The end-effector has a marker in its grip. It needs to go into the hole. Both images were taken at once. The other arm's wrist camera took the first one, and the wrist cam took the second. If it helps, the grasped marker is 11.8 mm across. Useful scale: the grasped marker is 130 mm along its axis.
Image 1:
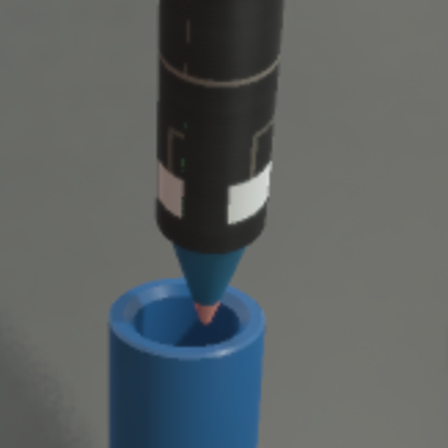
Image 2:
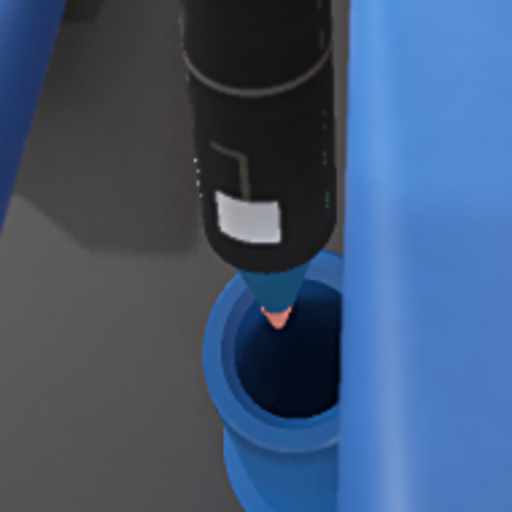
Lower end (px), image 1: (205, 319)
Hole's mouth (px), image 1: (187, 314)
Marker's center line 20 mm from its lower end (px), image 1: (212, 190)
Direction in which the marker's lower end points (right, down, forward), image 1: [-0.03, 0.72, 0.70]
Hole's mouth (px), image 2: (298, 343)
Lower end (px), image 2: (278, 322)
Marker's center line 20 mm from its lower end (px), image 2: (268, 186)
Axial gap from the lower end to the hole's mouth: 0.3 mm
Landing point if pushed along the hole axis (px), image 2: (278, 323)
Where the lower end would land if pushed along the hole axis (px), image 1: (205, 321)
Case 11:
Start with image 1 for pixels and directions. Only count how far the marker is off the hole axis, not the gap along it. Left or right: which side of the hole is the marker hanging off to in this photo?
right
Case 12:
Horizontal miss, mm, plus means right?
2.2 mm
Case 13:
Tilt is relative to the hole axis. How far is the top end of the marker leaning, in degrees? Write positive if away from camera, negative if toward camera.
-16°
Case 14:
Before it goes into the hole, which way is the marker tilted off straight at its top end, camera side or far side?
Camera side
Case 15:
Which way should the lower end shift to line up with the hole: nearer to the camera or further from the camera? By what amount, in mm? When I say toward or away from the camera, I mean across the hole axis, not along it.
1.6 mm further
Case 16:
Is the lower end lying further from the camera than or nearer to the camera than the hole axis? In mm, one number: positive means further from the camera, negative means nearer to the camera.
-1.6
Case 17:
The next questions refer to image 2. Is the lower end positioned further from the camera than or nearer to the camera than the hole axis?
Further
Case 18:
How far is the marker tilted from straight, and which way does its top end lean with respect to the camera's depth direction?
15 degrees, top end away from the camera
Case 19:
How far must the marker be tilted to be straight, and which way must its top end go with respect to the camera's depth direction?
15 degrees, top end toward the camera
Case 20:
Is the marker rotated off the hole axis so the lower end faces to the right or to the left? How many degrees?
6° left
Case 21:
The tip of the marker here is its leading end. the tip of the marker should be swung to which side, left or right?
right
